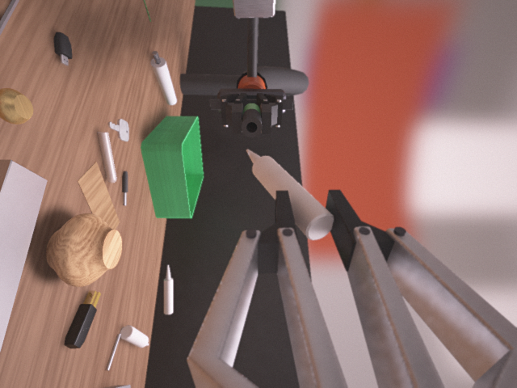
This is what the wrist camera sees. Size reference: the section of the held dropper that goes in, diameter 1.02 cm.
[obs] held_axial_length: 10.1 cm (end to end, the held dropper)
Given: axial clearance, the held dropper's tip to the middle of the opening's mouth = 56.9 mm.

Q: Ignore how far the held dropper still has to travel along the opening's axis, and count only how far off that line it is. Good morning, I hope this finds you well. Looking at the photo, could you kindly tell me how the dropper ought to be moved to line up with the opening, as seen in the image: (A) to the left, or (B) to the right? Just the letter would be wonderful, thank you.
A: B

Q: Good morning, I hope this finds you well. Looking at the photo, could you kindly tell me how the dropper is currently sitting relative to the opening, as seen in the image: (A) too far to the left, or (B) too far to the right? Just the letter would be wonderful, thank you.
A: A

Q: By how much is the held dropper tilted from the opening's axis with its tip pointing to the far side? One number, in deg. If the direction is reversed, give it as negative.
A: -1

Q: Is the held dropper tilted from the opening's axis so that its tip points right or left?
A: Left

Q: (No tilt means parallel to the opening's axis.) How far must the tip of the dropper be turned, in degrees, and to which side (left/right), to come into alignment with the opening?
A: 23 degrees, right
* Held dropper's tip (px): (247, 150)
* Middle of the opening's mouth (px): (251, 127)
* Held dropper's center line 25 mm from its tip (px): (260, 163)
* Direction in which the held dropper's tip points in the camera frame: [-0.41, -0.54, 0.74]
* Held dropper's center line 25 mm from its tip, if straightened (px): (247, 164)
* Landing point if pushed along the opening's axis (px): (248, 127)
